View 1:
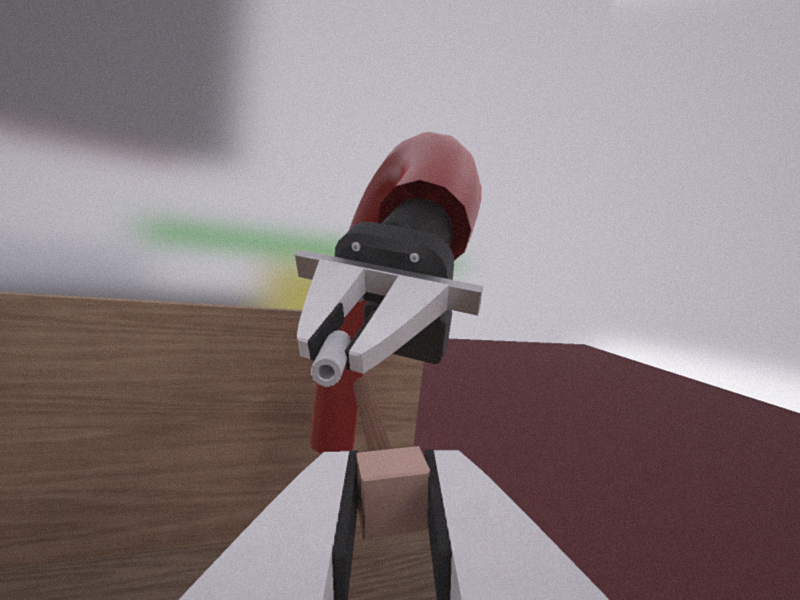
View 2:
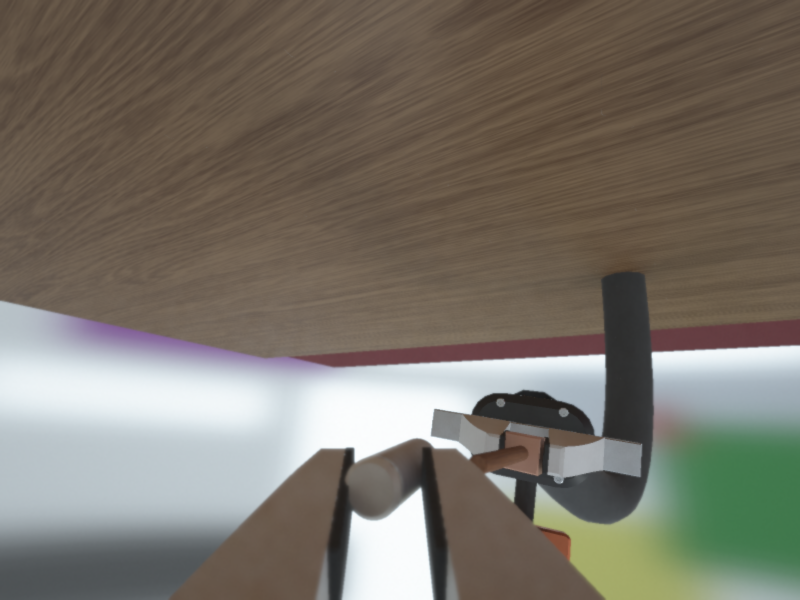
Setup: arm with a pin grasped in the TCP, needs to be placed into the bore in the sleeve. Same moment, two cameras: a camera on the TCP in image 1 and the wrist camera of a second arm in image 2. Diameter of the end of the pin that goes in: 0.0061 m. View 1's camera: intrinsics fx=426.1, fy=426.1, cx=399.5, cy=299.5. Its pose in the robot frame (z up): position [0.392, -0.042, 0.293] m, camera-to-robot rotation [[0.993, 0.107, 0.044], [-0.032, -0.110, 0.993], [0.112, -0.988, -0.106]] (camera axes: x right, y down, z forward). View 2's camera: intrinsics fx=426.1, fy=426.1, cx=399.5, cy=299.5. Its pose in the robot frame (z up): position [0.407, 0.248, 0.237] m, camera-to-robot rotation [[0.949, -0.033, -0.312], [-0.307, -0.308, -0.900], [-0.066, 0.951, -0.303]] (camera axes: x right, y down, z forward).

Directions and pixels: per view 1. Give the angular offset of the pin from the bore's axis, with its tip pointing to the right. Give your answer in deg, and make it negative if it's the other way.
-10
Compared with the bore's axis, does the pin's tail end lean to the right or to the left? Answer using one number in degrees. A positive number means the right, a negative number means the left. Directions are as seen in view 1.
10
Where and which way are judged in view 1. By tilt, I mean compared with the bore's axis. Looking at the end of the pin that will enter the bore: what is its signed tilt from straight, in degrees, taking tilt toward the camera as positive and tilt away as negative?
-6°
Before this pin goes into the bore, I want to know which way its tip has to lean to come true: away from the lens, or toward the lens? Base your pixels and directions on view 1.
Toward the lens
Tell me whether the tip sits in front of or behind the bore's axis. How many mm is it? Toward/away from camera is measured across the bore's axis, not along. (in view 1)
In front, 5.1 mm
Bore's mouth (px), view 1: [326, 372]
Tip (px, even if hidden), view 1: [361, 385]
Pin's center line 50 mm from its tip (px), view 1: [382, 458]
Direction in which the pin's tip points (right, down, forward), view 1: [-0.20, -0.18, 0.96]
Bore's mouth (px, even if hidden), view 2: [418, 460]
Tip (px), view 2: [477, 464]
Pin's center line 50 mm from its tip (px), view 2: [516, 454]
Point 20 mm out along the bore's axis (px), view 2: [433, 450]
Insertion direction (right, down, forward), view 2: [-0.30, -0.19, -0.94]
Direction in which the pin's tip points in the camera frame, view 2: [-0.47, -0.24, -0.85]
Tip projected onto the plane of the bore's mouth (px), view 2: [471, 472]
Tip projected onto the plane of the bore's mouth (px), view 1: [364, 371]
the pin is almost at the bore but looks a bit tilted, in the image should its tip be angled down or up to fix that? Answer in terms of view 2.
its tip should be angled down.
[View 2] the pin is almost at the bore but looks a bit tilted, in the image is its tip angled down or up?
its tip is angled up.
